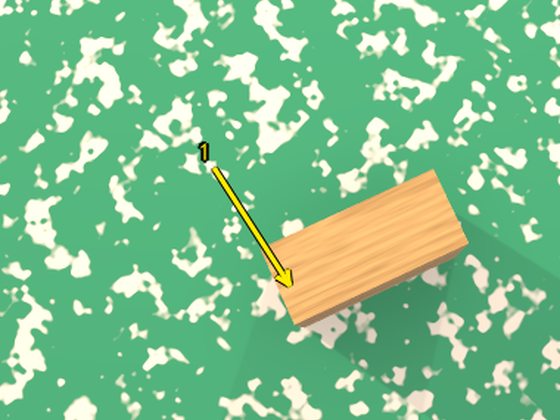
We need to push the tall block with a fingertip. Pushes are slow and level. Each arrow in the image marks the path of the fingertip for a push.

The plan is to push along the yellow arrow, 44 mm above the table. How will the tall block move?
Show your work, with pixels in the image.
The push goes from [214, 169] to [289, 284].
In the image, it goes mostly down.
The center of mass is at [364, 253].
The push's line passes left of the center of mass.
Pushing down, left of the center of mass, turns it counterclockwise.
Answer: It slides, and turns counterclockwise by about 45° (seen from above).
